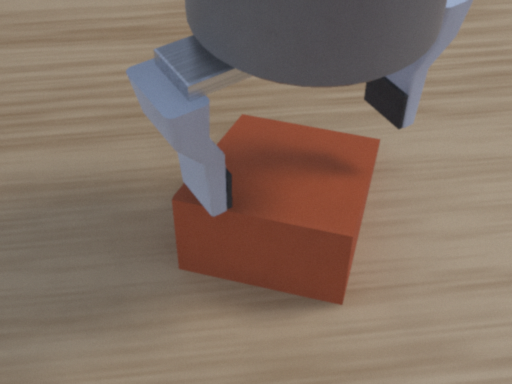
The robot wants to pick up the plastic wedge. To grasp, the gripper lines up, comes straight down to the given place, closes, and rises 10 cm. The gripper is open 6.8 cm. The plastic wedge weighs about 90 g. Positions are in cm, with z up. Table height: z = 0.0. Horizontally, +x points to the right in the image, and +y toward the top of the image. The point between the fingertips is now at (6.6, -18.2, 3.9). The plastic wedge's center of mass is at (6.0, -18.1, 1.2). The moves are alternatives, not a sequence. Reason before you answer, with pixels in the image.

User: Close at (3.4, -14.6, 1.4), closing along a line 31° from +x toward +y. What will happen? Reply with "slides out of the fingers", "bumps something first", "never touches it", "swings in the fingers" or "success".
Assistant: Open fingertips: (135, 163) and (286, 104)
Their height above the table: 1.4 cm
Way in: clear.
The fingers overlap it by 0.3 cm from their tips.
They meet a corner or a slope.
That's too steep for friction to hold.
Answer: slides out of the fingers

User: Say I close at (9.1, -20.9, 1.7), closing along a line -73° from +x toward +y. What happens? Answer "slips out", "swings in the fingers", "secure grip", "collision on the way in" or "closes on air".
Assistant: Open fingertips: (339, 184) and (418, 336)
Their height above the table: 1.7 cm
Way in: a finger hits the plastic wedge at (316, 178).
Answer: collision on the way in
